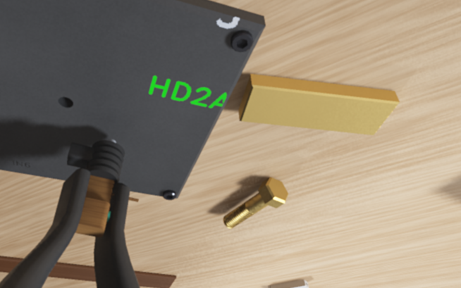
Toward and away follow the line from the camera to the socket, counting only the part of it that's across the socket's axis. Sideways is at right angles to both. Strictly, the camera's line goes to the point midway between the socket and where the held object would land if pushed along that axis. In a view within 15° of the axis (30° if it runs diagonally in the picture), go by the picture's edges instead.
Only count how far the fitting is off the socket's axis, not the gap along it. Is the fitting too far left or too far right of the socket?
right
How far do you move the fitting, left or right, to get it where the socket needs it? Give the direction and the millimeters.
19 mm left
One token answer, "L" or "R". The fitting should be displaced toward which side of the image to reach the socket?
L
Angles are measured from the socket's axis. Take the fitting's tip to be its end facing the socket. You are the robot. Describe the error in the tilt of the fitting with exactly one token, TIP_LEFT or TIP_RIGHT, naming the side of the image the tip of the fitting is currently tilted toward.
TIP_RIGHT
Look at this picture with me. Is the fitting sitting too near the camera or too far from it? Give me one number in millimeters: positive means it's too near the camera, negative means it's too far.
-12 mm
